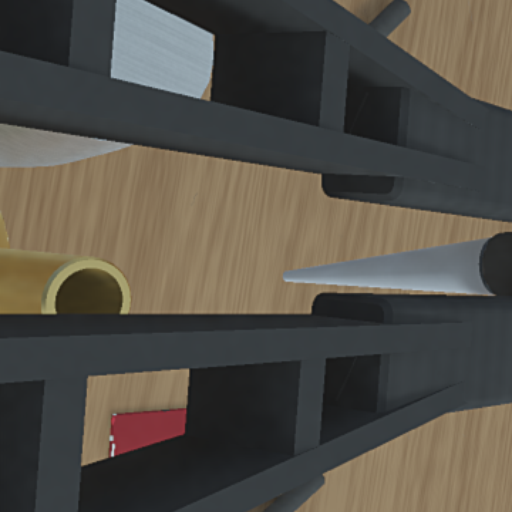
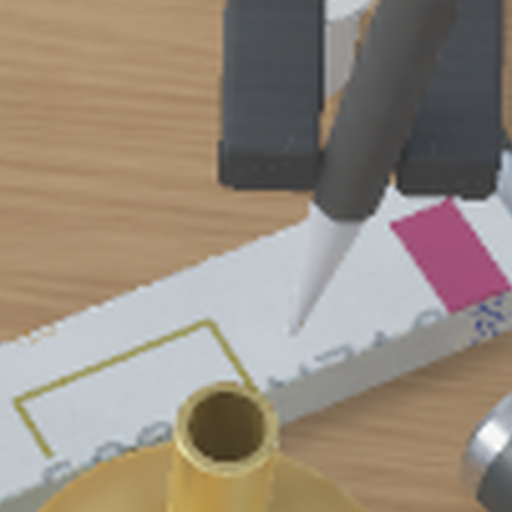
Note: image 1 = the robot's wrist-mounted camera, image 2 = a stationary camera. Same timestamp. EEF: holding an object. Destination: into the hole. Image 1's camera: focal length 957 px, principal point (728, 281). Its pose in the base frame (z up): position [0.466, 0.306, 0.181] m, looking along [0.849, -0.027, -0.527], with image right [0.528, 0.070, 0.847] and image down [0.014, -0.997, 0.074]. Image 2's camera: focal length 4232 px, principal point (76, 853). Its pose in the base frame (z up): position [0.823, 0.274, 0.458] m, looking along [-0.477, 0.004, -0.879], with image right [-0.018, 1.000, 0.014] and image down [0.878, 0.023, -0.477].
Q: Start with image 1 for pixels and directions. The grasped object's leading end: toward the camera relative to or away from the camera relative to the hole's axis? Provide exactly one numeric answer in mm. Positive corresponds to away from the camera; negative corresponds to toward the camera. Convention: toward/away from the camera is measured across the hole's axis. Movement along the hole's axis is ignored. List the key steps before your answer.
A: Image 1: tip at (286, 276), hole at (90, 301)
Image 2: tip at (293, 330), hole at (227, 427)
Let g be the gap along the axis, d the offset away from image 1's camera, and s the offset downward in image 1
s ≈ -6.3 mm
In image 1 it looks 20.5 mm out along the axis: 0.56 g + 0.83 d + 0.03 s = 20.5
In image 2 it looks 11.7 mm out along the axis: 0.42 g - 0.91 d + 0.02 s = 11.7
Solving: g = 33.4 mm, d = 2.4 mm
Answer: 2.4
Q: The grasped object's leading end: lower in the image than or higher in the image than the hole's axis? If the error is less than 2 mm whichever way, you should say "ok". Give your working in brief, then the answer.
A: Tip at (286, 276), hole at (90, 301)
Gap along the axis ≈ 33.2 mm
Pushed straight in, it lands at (114, 259)
Its miss has a component of 44.9 px up in the image
Scale that way ≈ 7.08 px/mm
Offset = 44.9 / 7.08 = 6.3 mm
Answer: higher
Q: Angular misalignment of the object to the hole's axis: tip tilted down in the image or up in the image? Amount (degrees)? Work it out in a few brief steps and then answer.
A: Tip at (286, 276)
30 mm back along its center line: (477, 266)
If it were straight, that would be at (476, 294)
The difference has a component of 27.6 px up in the image
At about 8.48 px/mm, that's 27.6 / 8.48 = 3.3 mm
Its rear end leans asin(3.3 / 30) = 6° that way, so its tip points down in the image
Answer: 6° down
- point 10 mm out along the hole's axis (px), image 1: (138, 307)
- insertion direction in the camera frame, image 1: [-0.92, -0.07, 0.38]
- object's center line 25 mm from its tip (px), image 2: (332, 229)
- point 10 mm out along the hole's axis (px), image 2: (230, 391)
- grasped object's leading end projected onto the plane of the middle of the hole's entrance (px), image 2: (276, 452)
